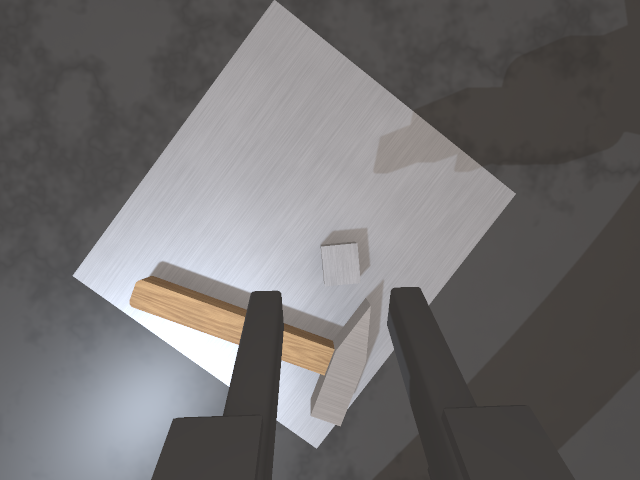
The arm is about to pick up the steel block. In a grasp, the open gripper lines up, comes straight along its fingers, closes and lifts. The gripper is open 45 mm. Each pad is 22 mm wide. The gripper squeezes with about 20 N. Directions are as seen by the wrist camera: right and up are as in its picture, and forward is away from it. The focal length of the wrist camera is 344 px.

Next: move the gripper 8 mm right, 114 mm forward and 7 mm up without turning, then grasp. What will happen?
It's held firmly, and lifts cleanly.
